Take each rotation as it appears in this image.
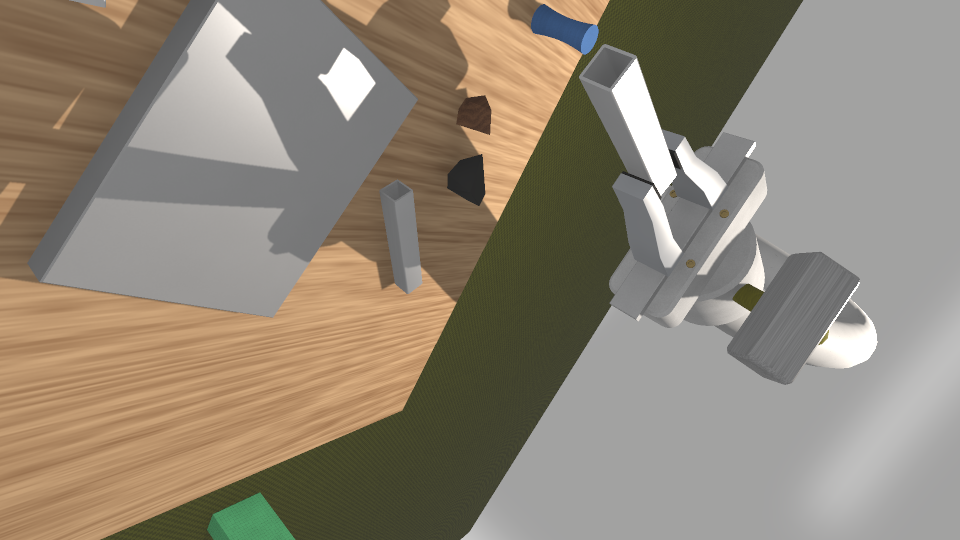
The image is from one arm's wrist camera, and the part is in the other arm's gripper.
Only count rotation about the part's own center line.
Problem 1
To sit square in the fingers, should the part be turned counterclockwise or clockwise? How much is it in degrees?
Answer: 5° counterclockwise
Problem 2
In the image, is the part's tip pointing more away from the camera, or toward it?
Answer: Toward
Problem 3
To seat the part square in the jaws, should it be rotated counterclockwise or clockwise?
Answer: Counterclockwise
